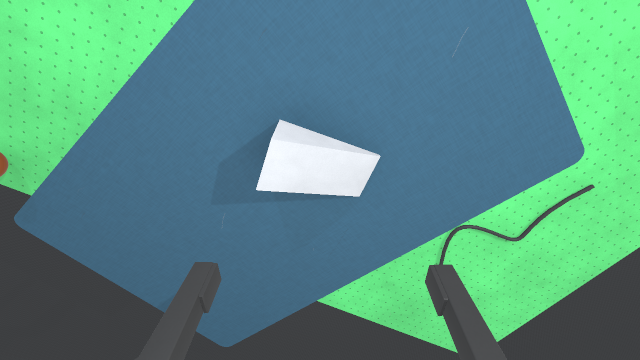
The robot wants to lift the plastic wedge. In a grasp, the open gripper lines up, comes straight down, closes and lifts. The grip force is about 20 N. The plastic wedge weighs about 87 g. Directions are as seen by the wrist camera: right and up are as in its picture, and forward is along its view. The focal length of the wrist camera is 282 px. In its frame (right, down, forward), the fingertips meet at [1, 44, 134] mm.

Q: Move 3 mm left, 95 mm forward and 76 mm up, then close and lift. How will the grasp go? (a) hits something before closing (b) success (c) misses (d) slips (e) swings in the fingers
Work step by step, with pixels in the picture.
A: Open fingertips: [258, 139] and [378, 140]
Their height above the table: 13 mm
Way in: clear.
The fingers overlap it by 31 mm from their tips.
They meet a corner or a slope.
That's too steep for friction to hold.
Answer: d
